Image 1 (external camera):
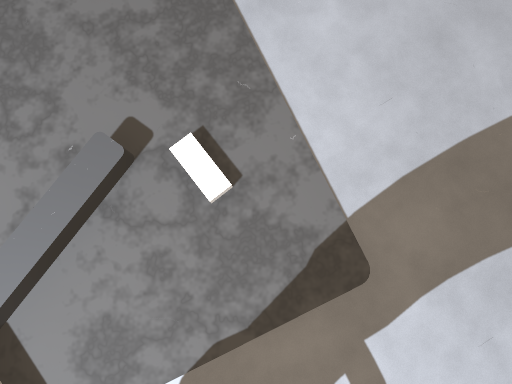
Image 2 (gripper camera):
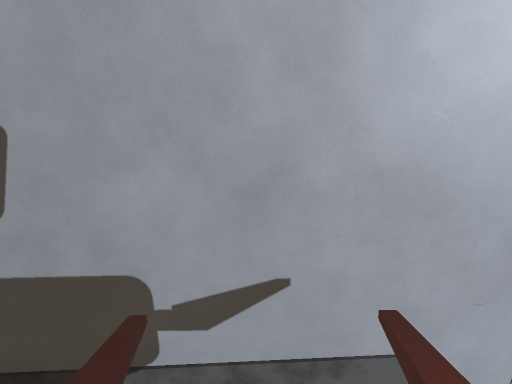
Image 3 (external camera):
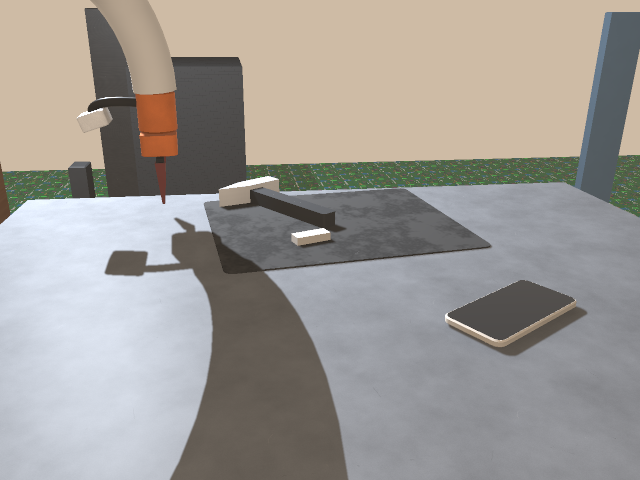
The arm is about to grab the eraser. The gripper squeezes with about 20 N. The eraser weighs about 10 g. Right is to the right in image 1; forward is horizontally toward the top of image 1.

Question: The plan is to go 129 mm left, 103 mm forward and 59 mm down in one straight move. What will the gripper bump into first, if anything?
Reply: The table
